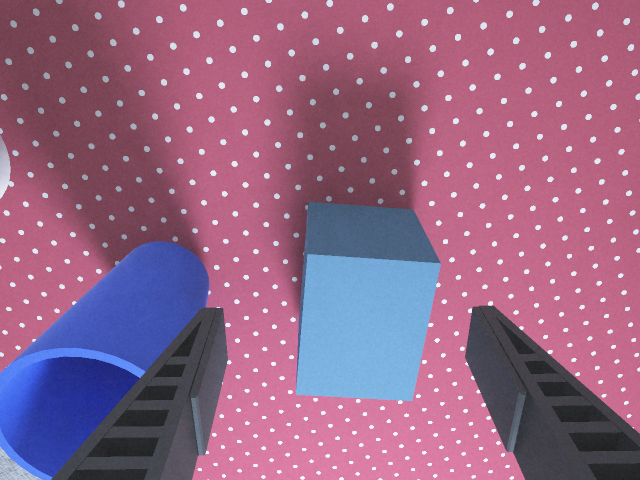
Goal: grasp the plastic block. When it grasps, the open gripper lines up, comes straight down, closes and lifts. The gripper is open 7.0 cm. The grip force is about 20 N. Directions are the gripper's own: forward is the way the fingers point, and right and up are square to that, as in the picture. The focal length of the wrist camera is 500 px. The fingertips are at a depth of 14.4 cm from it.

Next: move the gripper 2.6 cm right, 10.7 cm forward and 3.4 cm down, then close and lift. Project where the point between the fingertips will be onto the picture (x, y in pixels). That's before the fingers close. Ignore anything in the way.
(382, 265)

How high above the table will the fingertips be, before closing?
1.4 cm

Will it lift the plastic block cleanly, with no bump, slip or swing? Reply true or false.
false
